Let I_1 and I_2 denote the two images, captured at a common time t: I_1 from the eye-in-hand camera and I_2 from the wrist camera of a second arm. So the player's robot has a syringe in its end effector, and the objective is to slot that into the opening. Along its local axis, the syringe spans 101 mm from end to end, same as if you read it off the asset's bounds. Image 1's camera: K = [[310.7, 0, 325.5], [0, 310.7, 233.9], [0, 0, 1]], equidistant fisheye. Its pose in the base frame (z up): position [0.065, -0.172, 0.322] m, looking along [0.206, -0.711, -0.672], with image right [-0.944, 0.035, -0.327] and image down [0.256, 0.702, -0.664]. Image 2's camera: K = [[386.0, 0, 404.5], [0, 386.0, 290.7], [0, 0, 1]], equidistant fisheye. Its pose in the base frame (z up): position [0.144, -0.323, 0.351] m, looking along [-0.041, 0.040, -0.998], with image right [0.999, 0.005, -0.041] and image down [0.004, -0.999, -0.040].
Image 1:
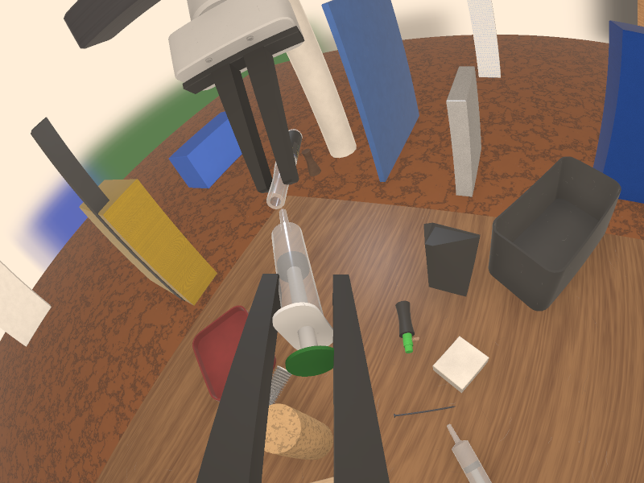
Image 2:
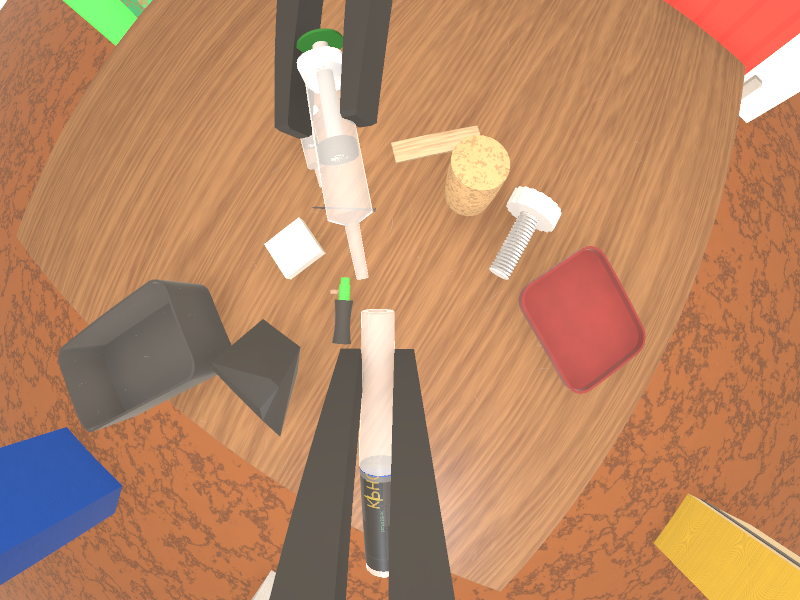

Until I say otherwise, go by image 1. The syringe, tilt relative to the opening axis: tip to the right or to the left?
left
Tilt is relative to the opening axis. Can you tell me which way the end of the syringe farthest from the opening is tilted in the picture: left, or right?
Right
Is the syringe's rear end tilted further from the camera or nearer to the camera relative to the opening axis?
nearer
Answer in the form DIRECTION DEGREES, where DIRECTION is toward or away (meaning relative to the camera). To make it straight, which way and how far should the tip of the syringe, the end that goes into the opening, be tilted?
toward 4
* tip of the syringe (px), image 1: (282, 211)
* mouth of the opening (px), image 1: (275, 201)
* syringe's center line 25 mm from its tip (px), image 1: (287, 236)
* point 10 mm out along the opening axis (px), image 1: (273, 210)
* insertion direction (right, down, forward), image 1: [0.01, -0.61, 0.79]
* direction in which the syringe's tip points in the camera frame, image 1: [-0.21, -0.59, 0.78]
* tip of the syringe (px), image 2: (362, 278)
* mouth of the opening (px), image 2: (377, 310)
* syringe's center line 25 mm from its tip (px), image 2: (349, 211)
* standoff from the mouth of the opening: 11.2 mm
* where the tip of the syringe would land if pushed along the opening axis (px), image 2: (363, 309)
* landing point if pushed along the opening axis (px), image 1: (284, 201)
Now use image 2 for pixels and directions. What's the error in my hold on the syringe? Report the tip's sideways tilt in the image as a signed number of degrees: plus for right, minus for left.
11°
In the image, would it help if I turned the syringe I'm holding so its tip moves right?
No
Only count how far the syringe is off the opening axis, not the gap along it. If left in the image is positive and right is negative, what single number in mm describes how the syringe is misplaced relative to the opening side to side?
+5.2 mm
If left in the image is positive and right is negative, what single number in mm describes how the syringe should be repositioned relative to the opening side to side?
-5.2 mm
